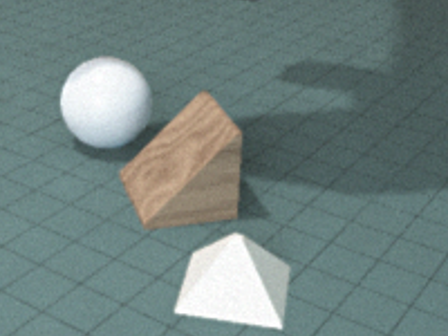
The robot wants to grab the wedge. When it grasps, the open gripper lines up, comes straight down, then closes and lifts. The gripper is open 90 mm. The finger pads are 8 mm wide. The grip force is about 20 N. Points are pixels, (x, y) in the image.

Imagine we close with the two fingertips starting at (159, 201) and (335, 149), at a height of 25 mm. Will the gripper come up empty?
Yes
